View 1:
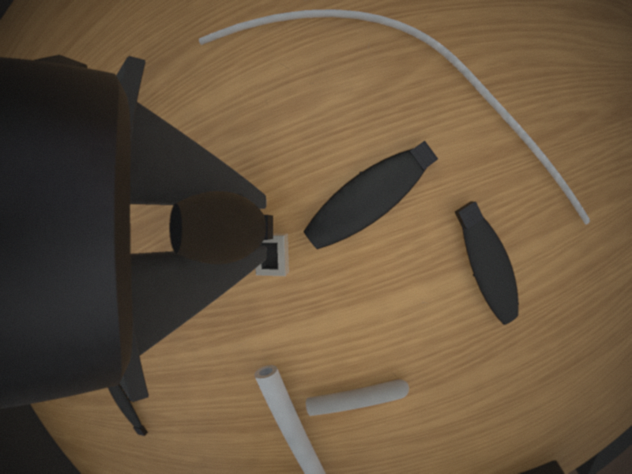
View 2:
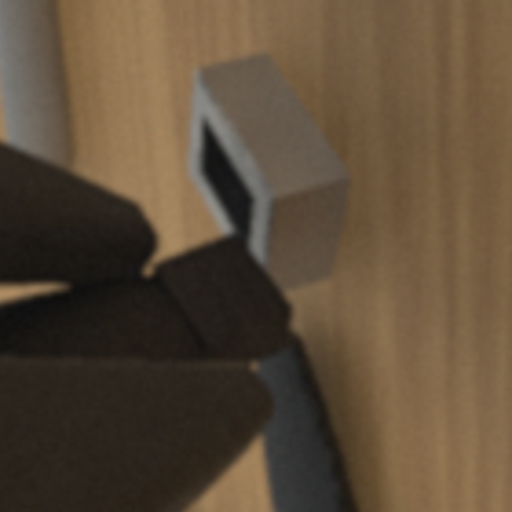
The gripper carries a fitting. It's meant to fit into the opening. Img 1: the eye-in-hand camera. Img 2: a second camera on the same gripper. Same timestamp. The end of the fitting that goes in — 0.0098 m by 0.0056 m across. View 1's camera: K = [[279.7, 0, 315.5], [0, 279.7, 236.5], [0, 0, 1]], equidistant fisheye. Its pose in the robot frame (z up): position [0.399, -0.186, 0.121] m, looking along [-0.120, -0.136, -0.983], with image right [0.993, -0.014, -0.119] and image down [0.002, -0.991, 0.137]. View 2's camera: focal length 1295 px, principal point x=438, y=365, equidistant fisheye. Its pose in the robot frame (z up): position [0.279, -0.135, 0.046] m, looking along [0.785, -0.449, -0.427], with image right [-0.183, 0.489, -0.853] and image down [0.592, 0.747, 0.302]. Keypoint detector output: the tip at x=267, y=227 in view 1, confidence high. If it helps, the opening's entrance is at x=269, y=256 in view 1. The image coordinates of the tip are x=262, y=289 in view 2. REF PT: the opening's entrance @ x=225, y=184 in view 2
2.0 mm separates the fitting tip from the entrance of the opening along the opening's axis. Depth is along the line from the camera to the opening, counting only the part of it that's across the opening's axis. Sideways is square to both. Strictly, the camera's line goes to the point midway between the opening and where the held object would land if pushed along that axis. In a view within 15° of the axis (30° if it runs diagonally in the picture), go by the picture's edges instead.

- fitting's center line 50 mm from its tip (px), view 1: x=209, y=227
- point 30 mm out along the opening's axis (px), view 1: x=244, y=274
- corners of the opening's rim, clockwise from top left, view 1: x=261, y=243, x=276, y=243, x=277, y=268, x=262, y=268
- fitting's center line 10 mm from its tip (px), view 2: x=161, y=331
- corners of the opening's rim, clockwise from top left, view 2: x=204, y=118, x=253, y=198, x=247, y=251, x=200, y=170
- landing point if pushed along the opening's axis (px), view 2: x=283, y=282
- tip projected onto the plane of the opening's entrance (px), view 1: x=268, y=226

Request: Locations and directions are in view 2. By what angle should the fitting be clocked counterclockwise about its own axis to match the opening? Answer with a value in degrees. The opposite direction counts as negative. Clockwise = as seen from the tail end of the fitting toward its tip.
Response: 0

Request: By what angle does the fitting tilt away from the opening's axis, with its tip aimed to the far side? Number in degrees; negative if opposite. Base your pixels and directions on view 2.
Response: 3

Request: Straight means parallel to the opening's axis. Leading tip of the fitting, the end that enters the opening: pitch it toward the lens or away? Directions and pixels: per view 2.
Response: Toward the lens

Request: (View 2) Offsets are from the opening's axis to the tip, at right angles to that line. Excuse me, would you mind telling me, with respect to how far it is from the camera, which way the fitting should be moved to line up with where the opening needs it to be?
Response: Farther from the camera

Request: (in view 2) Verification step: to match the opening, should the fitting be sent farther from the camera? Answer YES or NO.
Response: YES

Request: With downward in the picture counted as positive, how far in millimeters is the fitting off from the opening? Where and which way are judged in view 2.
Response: +10.0 mm

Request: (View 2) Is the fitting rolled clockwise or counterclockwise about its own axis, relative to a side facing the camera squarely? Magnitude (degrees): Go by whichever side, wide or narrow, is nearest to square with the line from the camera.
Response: counterclockwise, 34°

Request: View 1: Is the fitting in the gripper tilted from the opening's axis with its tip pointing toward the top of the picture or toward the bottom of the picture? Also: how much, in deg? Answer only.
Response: down, 5°
